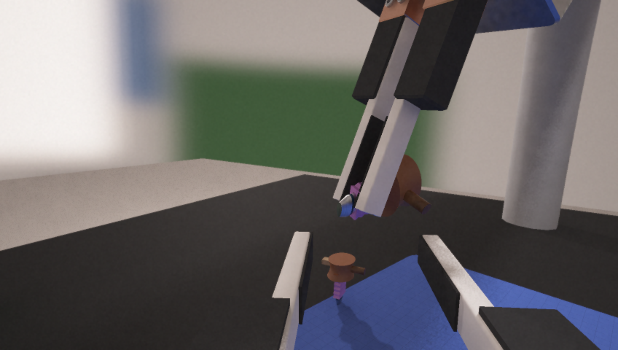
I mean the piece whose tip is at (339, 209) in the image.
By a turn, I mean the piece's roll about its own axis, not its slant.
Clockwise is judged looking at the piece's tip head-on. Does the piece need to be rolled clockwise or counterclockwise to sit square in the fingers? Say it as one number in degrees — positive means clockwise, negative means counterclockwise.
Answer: -22.2

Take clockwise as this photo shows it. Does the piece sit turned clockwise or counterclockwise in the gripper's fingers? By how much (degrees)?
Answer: clockwise, 22.2°

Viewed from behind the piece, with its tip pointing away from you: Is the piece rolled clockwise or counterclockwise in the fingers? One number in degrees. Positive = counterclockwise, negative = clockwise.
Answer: 22.2

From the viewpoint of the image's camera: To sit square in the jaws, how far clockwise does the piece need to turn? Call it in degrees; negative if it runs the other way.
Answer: -22.2
